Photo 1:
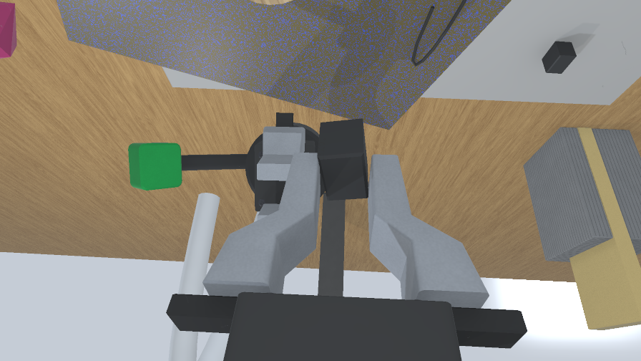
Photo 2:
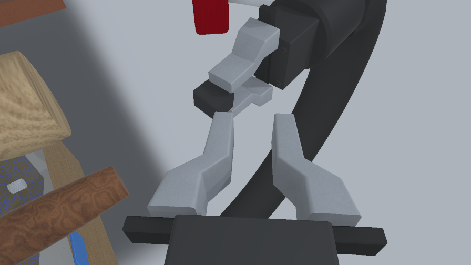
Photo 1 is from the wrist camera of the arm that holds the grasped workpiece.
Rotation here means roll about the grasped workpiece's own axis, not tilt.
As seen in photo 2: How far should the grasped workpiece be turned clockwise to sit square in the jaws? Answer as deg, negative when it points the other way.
-8
